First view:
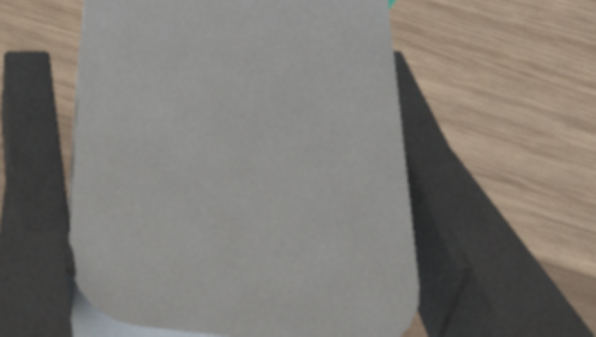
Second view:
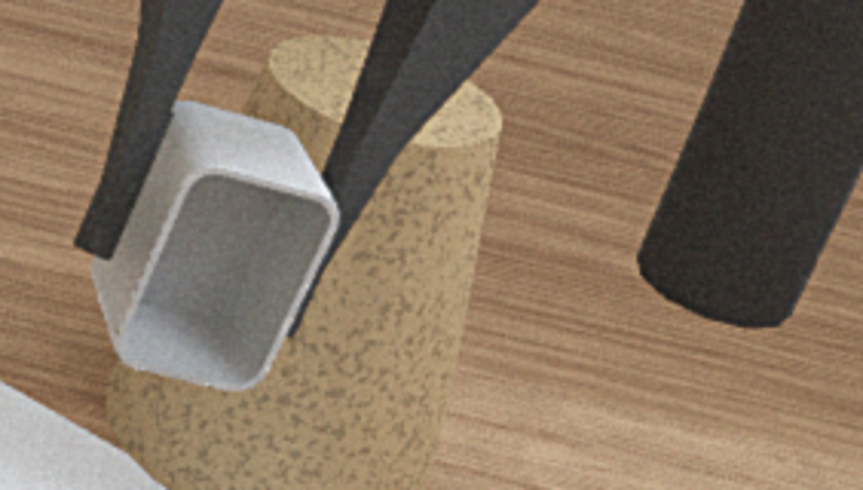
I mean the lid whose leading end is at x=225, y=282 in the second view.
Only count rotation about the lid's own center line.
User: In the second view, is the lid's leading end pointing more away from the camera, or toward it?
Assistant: toward
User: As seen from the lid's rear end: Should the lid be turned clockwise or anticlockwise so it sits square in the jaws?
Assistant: anticlockwise
